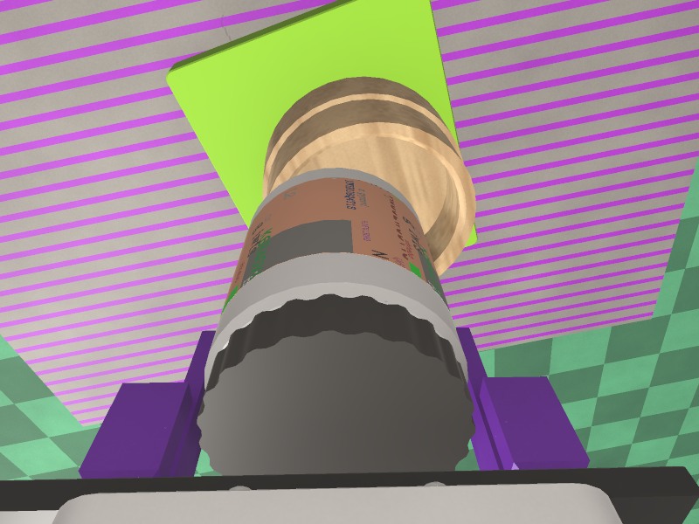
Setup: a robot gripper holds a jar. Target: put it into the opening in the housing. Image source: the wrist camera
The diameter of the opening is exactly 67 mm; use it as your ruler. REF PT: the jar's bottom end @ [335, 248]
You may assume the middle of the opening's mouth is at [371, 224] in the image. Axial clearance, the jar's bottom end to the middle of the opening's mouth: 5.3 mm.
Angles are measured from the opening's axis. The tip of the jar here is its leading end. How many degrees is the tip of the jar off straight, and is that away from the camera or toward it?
6°, away from the camera
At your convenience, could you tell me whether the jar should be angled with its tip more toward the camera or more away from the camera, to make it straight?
Toward
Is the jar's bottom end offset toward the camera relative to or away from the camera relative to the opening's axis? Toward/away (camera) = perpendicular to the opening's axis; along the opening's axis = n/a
away
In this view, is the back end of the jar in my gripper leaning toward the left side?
Yes
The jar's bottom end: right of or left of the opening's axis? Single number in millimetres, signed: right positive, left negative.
-15
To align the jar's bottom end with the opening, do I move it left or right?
right
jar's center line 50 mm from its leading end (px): [336, 337]
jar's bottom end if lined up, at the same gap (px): [373, 232]
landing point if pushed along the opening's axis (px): [335, 240]
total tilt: 7 degrees
